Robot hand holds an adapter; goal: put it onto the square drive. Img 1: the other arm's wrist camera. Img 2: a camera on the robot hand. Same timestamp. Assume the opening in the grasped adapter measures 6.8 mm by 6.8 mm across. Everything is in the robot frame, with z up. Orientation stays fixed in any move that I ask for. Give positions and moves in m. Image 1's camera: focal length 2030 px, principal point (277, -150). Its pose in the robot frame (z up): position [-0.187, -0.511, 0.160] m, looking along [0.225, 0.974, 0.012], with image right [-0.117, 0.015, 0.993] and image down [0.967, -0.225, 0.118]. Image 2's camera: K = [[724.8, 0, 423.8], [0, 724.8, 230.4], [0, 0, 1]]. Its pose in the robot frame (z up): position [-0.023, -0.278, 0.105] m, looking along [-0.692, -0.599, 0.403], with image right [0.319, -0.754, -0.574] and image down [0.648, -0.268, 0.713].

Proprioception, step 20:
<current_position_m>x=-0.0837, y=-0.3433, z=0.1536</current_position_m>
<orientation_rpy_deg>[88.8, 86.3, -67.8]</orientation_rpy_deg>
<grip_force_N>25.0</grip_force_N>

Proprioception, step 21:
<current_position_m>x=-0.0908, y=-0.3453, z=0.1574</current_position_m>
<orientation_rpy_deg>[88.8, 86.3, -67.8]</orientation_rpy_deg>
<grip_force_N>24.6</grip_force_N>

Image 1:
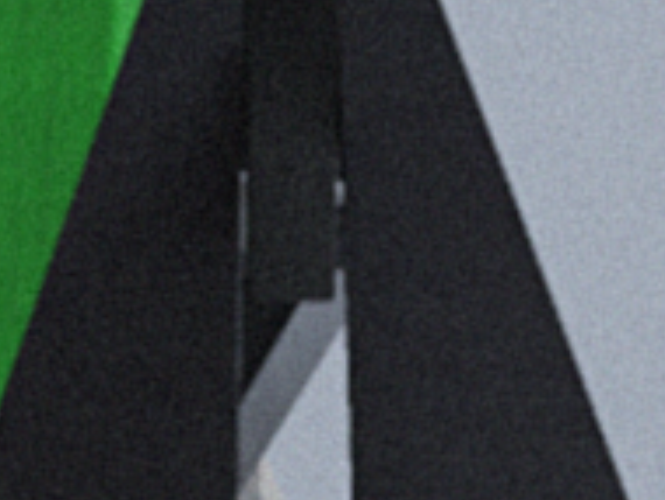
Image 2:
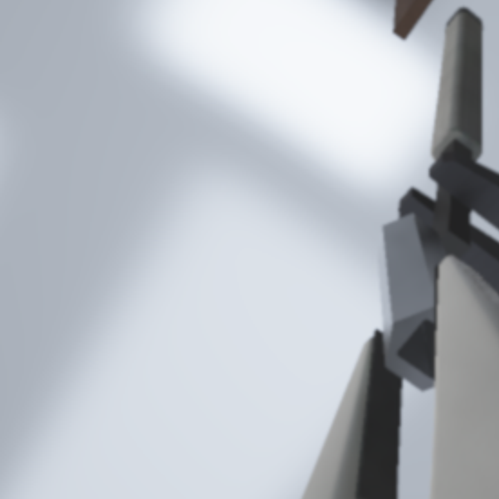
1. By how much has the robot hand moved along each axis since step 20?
x=-0.0071, y=-0.0020, z=0.0038
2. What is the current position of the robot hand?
x=-0.0908, y=-0.3453, z=0.1574
